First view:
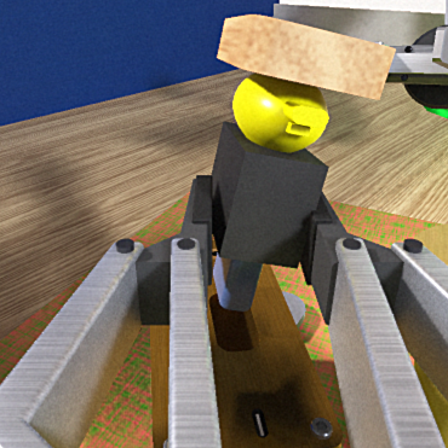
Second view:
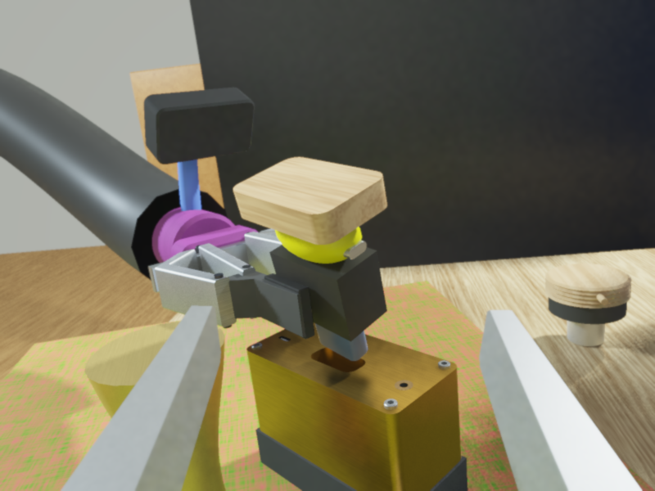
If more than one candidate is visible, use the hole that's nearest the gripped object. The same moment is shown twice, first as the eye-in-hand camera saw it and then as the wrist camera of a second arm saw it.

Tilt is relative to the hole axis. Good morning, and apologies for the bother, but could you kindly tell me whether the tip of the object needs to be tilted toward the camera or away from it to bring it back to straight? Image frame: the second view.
Toward
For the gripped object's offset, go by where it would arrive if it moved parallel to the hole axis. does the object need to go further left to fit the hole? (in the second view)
yes
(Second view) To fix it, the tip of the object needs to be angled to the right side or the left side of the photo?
It needs to be angled to the left side.
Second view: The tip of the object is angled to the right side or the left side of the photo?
It is angled to the right side.
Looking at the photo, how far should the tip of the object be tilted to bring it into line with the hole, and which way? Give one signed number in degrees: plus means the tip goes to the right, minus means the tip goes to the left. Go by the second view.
-6°
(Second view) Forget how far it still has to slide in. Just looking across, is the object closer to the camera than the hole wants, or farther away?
closer
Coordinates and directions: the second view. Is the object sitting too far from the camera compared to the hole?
No
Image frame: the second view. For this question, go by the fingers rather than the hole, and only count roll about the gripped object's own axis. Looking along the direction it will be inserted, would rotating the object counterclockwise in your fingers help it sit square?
No
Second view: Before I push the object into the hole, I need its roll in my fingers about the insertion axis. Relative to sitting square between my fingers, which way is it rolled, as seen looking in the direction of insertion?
Counterclockwise
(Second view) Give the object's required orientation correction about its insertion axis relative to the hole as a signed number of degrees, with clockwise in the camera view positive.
-2°
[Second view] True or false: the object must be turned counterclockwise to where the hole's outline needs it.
True
